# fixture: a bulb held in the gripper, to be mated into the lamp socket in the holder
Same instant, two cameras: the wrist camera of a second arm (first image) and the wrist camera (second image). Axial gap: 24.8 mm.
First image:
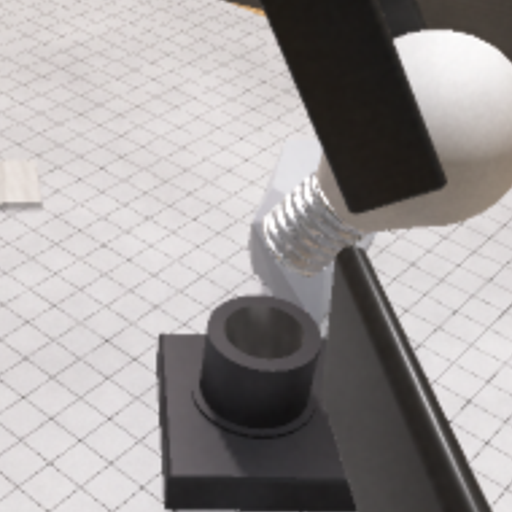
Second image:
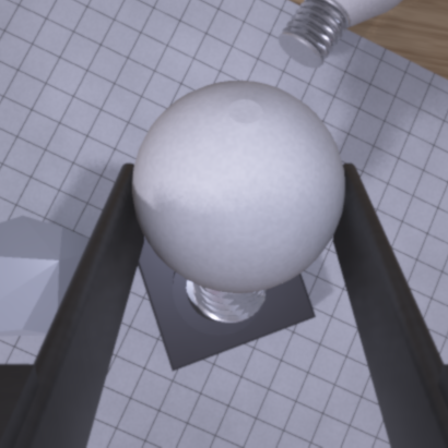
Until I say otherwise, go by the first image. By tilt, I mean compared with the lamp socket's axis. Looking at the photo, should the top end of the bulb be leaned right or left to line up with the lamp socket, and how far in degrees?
Left, 34°

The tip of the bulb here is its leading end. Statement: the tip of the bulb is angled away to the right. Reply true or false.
false

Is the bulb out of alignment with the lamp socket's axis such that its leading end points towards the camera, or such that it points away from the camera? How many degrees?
1 deg away

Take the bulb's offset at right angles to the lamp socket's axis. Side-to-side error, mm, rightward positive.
2 mm
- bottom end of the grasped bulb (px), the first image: (290, 245)
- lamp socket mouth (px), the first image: (264, 331)
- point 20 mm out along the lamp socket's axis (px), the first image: (276, 260)
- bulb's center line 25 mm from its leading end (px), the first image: (377, 173)
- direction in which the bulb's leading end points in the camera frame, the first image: [-0.58, 0.55, 0.60]
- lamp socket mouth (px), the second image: (219, 287)
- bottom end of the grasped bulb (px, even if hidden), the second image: (229, 289)
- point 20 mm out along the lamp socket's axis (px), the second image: (226, 297)
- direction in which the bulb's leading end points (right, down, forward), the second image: [-0.06, 0.64, 0.77]
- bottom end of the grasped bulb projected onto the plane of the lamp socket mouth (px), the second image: (220, 279)
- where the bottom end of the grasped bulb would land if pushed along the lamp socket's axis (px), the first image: (273, 334)
